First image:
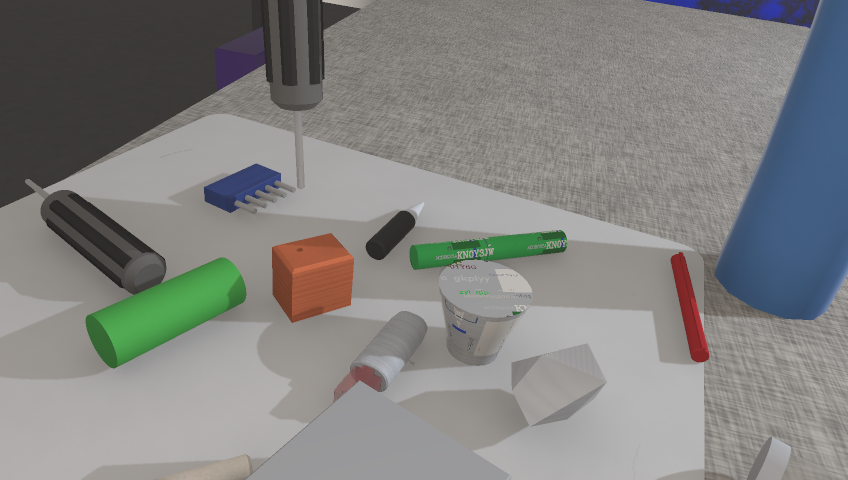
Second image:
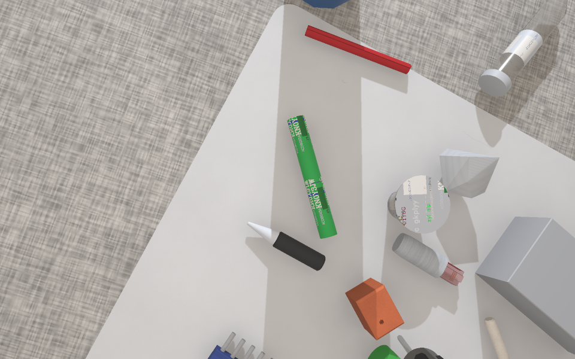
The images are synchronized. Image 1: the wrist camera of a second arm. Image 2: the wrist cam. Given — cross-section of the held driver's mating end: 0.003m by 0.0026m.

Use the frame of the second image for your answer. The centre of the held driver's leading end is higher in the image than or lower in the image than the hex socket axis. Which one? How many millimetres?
0 mm
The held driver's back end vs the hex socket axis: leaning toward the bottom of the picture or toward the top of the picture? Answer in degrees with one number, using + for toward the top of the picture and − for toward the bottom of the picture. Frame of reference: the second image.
-4
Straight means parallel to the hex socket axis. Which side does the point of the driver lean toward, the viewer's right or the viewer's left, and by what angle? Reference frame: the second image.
The viewer's right, 7°
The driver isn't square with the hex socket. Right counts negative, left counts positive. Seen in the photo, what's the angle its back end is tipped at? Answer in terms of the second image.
7°
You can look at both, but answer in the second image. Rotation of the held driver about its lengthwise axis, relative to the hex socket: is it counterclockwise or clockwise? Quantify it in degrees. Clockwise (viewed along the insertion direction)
Hard to tell from this view: probably between 29° clockwise and 22° counterclockwise. A closer look or another angle would help.
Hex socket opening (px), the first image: (299, 249)
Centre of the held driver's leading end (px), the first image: (301, 187)
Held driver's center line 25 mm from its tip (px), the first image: (298, 127)
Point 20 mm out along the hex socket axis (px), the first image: (300, 209)
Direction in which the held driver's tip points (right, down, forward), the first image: [-0.04, 0.90, 0.43]
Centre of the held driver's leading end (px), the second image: (399, 337)
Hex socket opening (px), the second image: (381, 322)
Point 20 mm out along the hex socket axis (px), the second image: (393, 332)
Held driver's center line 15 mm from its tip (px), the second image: (407, 348)
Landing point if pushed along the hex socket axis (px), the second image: (380, 321)
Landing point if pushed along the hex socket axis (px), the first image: (300, 248)
